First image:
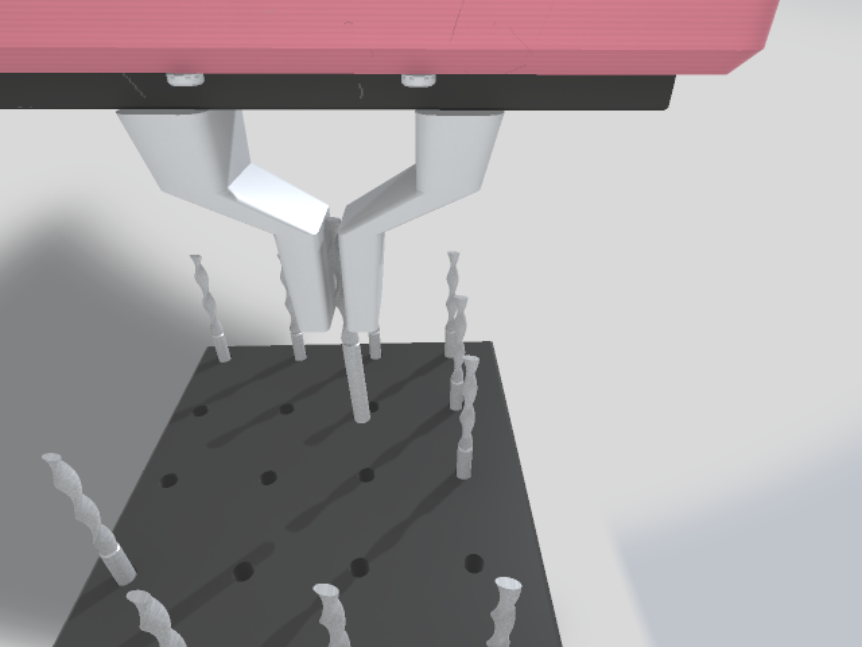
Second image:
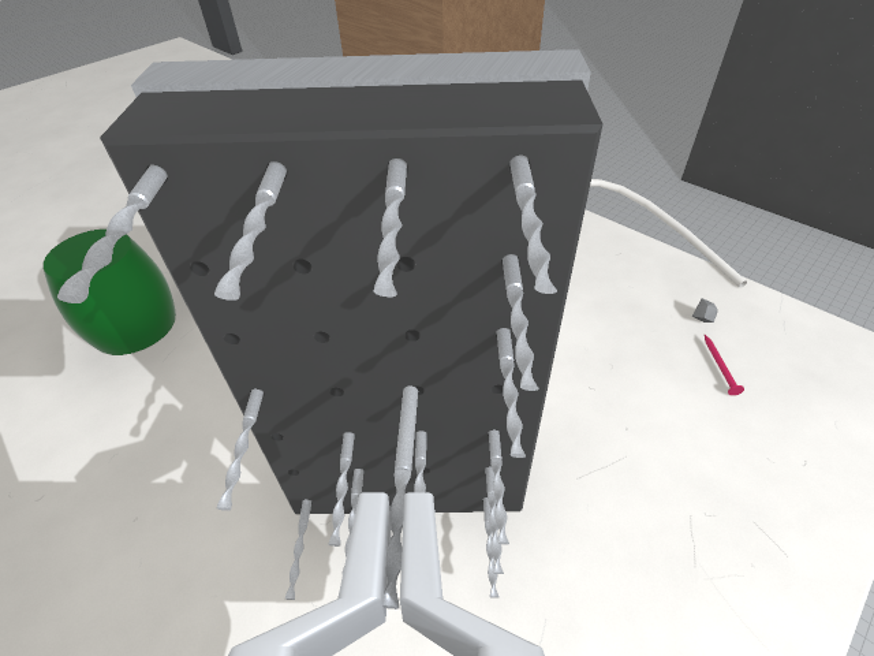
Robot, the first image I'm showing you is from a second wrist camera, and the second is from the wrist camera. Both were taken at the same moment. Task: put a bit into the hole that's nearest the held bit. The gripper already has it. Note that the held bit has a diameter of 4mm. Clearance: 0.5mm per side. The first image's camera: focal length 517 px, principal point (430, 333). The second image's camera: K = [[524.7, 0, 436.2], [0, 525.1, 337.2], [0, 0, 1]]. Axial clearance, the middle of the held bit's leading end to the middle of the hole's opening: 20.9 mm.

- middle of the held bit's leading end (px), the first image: (362, 419)
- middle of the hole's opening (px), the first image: (366, 475)
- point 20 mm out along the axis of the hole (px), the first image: (361, 424)
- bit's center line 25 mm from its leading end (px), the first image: (350, 340)
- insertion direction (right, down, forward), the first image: [-0.01, 0.81, 0.58]
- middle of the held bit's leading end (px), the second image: (410, 389)
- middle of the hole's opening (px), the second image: (412, 335)
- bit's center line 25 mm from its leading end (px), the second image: (402, 473)
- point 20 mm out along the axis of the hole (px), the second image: (410, 389)
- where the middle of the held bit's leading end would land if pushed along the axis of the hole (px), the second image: (413, 333)
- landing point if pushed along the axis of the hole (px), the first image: (367, 472)
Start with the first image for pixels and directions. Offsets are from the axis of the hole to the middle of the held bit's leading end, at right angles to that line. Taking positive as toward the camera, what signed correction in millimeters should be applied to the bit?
+0.9 mm
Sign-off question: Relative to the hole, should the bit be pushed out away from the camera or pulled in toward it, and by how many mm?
In toward the camera, 0.9 mm
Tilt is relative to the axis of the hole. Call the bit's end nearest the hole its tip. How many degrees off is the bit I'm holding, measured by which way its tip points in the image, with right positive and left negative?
2.4°
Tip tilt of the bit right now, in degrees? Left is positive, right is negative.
-2.4°
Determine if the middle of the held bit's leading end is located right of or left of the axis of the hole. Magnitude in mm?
0.4 mm right
